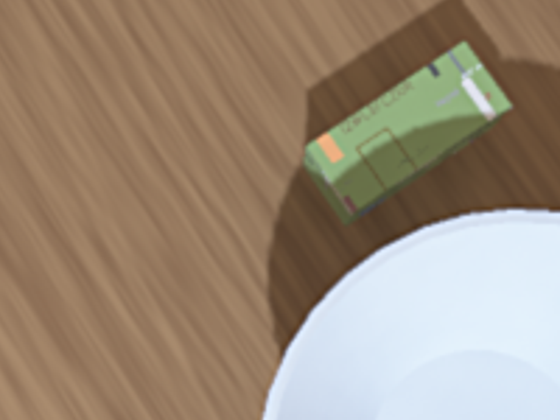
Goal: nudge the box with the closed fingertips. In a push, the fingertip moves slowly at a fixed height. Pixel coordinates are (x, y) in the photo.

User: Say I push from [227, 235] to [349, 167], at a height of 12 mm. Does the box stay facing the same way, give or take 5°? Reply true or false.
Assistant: true
